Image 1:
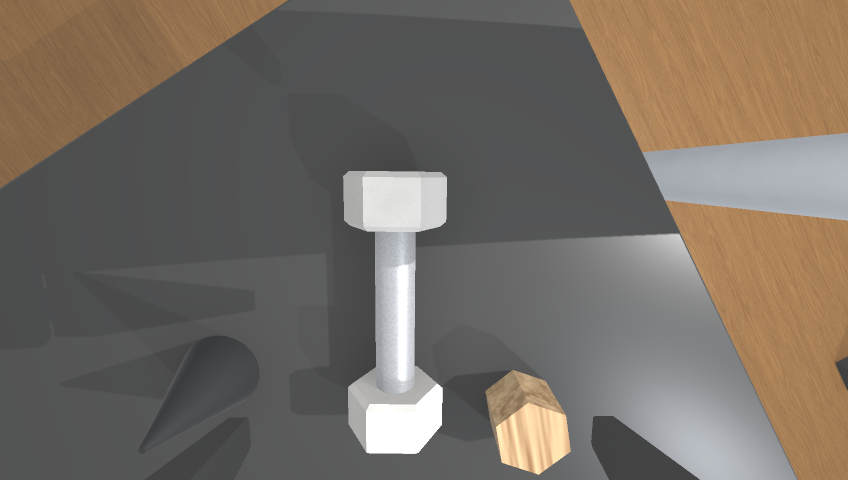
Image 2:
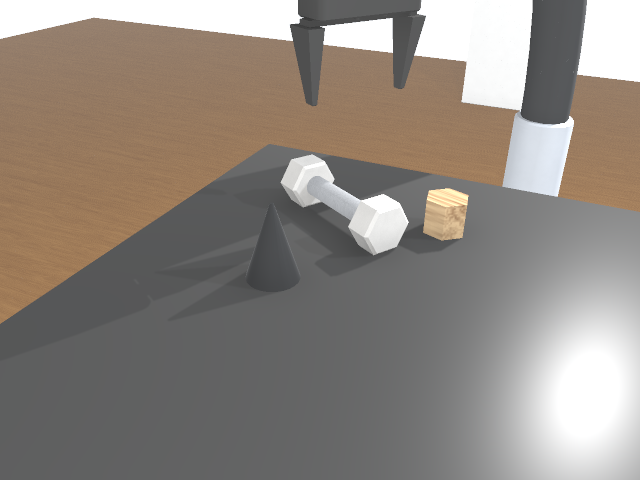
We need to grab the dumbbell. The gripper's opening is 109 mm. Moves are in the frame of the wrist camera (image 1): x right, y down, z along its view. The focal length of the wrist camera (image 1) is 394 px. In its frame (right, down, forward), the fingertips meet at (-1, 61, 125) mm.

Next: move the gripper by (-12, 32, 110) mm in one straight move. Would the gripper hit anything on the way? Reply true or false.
false

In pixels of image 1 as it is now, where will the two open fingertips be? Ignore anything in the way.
(312, 395) and (494, 394)

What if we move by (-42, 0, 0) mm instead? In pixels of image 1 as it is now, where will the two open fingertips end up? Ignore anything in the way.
(116, 431) and (459, 429)

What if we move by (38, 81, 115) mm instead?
(395, 473) and (573, 472)

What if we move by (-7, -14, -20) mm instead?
(190, 416) and (596, 414)

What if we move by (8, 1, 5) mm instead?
(282, 426) and (611, 424)

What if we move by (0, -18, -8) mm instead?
(238, 384) and (603, 383)

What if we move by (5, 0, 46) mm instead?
(307, 379) and (557, 378)
